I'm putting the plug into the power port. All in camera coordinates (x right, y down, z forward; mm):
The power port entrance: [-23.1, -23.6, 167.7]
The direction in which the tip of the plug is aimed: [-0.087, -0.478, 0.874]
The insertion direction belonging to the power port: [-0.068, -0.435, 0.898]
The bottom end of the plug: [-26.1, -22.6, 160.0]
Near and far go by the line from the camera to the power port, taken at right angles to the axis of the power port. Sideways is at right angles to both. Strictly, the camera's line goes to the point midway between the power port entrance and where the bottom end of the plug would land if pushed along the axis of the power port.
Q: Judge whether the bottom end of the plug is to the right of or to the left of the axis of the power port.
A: left

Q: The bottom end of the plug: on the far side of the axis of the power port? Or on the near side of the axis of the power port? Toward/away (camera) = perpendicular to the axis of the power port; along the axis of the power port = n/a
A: near side

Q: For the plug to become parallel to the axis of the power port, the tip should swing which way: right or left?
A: right

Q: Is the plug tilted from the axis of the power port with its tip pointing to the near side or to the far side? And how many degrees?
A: near side, 2 degrees
